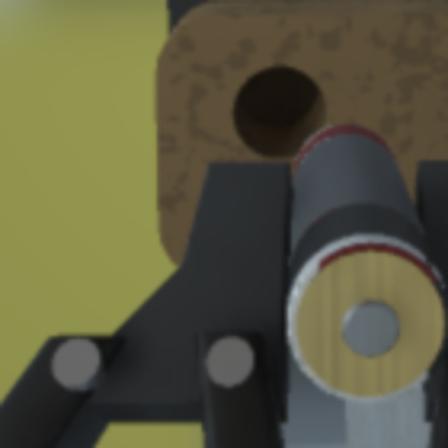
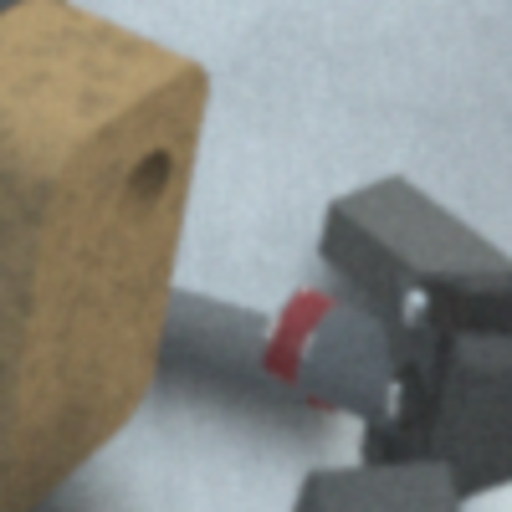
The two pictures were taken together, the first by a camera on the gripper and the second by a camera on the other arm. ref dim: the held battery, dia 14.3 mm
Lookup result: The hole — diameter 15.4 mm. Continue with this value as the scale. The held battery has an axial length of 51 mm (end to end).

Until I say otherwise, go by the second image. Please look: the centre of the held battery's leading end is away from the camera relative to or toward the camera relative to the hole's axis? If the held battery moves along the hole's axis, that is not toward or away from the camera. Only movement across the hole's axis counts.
away
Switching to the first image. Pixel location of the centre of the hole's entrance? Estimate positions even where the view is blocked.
[279, 112]
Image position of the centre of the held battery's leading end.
[346, 175]
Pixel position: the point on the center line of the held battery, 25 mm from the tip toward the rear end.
[355, 233]
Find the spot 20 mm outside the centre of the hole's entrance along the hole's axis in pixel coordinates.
[282, 139]
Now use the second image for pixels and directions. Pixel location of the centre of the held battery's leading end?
[283, 328]
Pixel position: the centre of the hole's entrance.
[143, 192]
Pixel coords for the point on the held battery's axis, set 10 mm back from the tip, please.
[340, 355]
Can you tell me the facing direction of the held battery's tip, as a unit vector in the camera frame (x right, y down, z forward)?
[-0.77, -0.37, 0.52]
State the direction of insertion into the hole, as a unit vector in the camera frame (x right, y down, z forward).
[-0.76, -0.41, 0.50]
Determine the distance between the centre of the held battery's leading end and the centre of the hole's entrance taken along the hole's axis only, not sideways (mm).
29.6 mm
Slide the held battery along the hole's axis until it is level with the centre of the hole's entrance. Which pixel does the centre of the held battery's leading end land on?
[124, 243]
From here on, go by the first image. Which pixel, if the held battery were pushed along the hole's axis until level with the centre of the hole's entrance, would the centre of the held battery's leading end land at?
[331, 128]
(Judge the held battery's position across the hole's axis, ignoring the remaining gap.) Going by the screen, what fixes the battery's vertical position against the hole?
Bring it higher
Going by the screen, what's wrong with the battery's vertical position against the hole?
It's low
